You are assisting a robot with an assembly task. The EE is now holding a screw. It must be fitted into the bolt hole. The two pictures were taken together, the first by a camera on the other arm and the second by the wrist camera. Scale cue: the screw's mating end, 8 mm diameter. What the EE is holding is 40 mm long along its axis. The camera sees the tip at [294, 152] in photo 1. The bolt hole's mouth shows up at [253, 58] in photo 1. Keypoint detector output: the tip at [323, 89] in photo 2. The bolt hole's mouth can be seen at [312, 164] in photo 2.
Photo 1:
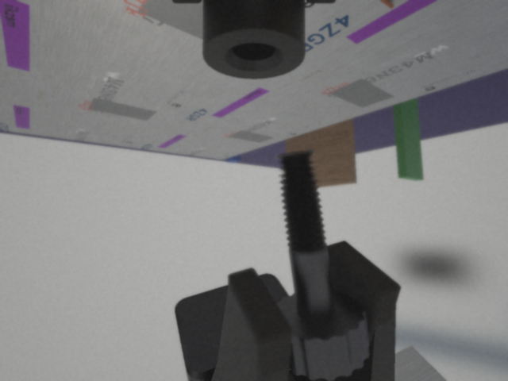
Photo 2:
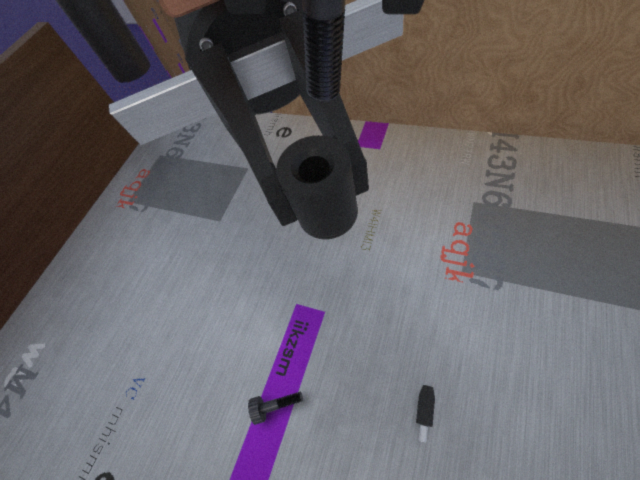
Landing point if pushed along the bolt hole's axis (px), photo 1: [294, 51]
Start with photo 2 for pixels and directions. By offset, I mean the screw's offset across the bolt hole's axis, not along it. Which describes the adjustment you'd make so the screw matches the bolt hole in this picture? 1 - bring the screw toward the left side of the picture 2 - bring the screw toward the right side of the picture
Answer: 1
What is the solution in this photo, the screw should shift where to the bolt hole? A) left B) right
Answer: A
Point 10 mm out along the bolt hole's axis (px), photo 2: [304, 140]
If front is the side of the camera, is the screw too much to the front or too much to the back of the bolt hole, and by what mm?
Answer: Too much to the back, 4.2 mm.
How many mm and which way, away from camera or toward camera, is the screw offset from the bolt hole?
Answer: 4.2 mm away from the camera.
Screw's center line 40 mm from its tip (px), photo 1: [320, 343]
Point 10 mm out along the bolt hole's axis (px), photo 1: [253, 106]
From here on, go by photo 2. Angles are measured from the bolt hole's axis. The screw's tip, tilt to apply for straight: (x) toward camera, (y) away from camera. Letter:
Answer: x
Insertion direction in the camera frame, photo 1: [0.00, -1.00, 0.01]
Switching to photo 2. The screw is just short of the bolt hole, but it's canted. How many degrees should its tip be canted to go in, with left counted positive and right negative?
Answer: -9°
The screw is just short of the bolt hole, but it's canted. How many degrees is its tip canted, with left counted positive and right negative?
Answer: +9°
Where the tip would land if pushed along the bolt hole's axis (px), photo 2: [335, 146]
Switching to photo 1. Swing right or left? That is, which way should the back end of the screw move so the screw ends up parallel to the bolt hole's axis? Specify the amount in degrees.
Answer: Left, 8°
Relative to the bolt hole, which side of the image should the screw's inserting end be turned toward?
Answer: Right
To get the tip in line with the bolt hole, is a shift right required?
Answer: No
